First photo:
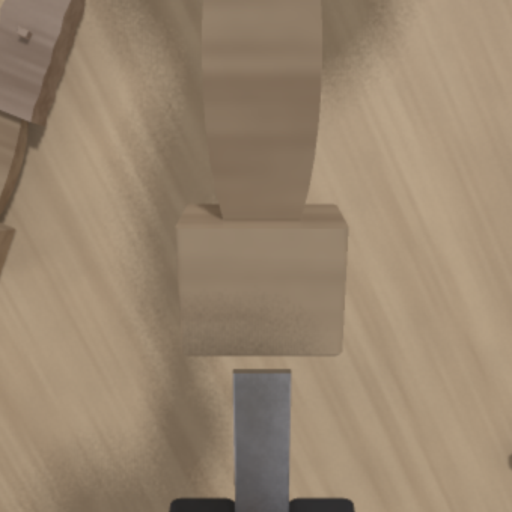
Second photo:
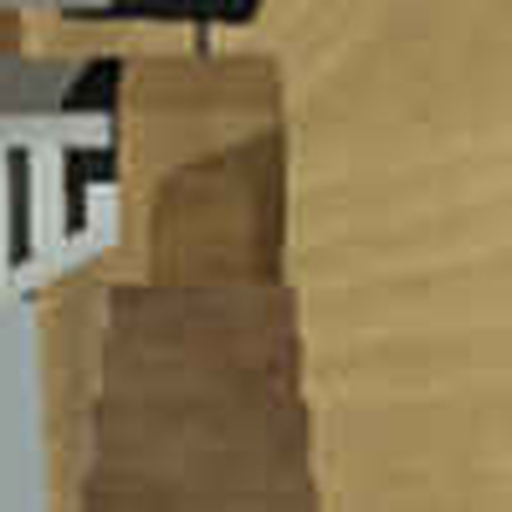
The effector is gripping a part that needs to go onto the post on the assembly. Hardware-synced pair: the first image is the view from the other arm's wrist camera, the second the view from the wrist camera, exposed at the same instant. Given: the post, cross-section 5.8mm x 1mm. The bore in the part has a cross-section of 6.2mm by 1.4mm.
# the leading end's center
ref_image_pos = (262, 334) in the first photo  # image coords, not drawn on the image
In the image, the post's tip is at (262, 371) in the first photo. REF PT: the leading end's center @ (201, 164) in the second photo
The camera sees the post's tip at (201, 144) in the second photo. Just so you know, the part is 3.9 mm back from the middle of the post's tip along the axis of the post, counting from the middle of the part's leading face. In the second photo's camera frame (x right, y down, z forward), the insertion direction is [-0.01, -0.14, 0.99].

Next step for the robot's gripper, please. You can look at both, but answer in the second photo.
It's lined up and straight, so push it straight on.
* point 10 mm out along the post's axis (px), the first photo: (262, 274)
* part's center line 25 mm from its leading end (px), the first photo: (262, 55)
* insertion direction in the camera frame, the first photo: [0.00, 0.94, 0.34]
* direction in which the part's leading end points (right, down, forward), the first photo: [0.00, 0.94, 0.34]
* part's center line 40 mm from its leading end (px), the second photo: (200, 467)
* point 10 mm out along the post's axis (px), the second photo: (201, 197)
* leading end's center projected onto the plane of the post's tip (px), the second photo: (201, 144)
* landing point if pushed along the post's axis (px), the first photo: (262, 371)
